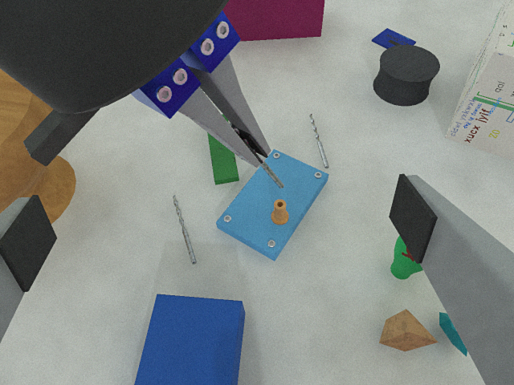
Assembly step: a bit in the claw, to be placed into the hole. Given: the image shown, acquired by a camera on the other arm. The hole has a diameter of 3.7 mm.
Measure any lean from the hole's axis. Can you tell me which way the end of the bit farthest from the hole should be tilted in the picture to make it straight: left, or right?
Right
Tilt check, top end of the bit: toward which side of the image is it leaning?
Left
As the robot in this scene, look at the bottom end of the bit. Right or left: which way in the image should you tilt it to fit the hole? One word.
left
